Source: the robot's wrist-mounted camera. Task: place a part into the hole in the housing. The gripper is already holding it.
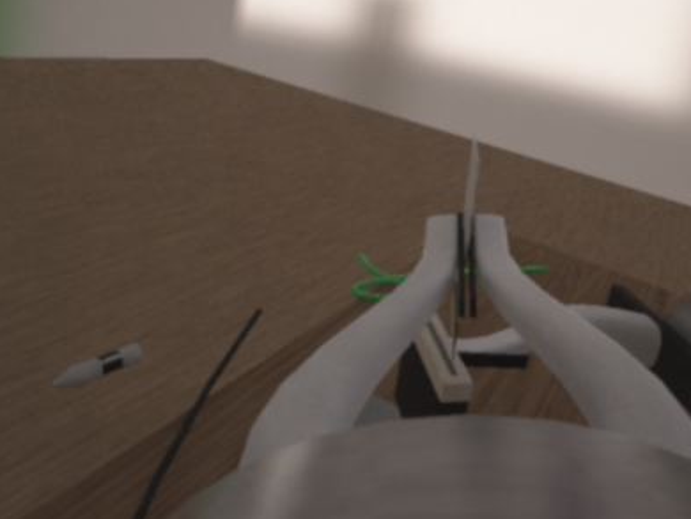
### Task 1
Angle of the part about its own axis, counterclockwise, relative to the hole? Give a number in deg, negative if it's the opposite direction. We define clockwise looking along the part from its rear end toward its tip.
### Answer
-18
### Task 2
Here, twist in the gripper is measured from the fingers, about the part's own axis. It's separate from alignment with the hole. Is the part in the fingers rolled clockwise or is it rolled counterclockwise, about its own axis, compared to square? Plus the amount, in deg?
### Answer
Counterclockwise, 1°
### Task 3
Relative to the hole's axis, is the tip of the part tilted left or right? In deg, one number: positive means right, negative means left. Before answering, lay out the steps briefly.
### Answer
Tip at (452, 328)
30 mm back along its center line: (467, 216)
If it were straight, that would be at (472, 216)
The difference has a component of 5.3 px left
At about 4.11 px/mm, that's 5.3 / 4.11 = 1.3 mm
Its rear end leans asin(1.3 / 30) = 2° that way, so its tip points right
=> +2
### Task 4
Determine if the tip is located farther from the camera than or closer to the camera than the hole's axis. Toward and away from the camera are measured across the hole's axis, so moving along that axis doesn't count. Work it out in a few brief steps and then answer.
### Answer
Tip at (452, 328), hole at (438, 340)
Gap along the axis ≈ 7.2 mm
Pushed straight in, it lands at (448, 353)
Its miss has a component of 11.1 px closer to the camera
Scale that way ≈ 2.16 px/mm
Offset = 11.1 / 2.16 = 5.1 mm
=> Closer
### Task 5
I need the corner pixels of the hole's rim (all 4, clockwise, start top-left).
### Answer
(420, 311), (426, 311), (458, 374), (451, 375)
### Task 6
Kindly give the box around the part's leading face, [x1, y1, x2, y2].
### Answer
[451, 302, 453, 358]
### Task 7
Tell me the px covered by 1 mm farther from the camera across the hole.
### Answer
2.1
